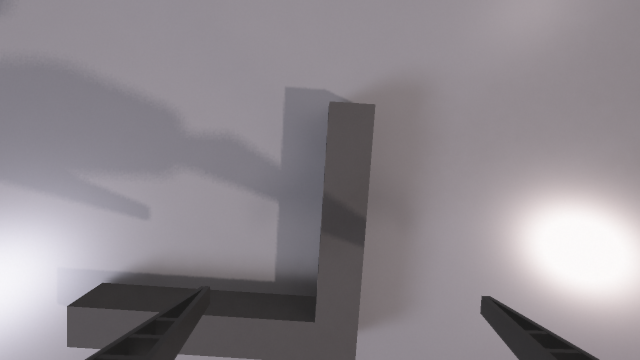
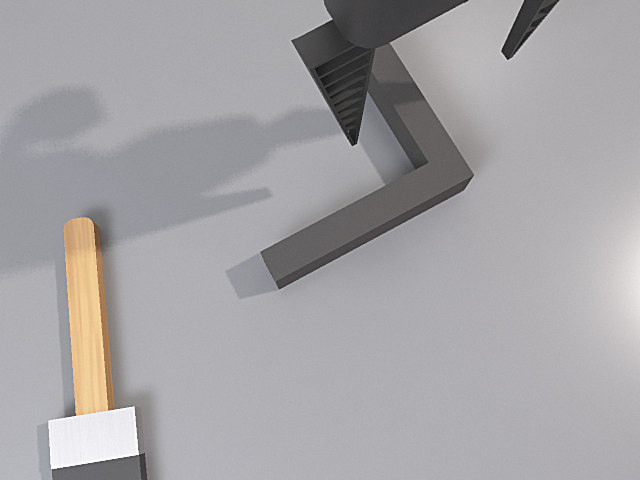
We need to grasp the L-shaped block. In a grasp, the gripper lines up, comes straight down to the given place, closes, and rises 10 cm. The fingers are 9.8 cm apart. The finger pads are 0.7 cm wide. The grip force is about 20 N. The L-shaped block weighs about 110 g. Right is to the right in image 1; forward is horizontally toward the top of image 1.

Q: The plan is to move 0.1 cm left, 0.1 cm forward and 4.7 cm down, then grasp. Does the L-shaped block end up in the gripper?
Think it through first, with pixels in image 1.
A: Open fingertips: (235, 254) and (439, 261)
Their height above the table: 1.3 cm
Way in: clear.
The fingers overlap it by 1.6 cm from their tips.
Width at the pads: 1.8 cm
Once gripped, the pads press on it head-on.
Weight: about 110 g
Center of mass: (271, 274), 3.3 cm horizontally from the middle of where it's gripped
The pads can hold that.
Answer: Yes.

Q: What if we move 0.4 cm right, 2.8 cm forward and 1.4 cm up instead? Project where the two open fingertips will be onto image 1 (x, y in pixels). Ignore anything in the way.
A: (205, 229) and (513, 239)

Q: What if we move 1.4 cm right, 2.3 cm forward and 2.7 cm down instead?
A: (260, 217) and (491, 224)

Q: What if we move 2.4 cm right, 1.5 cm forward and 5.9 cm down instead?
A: (290, 219) and (484, 226)

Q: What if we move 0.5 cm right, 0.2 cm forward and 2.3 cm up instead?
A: (205, 317) and (529, 329)

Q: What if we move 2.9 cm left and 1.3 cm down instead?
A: (146, 282) and (394, 290)

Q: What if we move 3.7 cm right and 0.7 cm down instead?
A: (312, 287) and (571, 296)
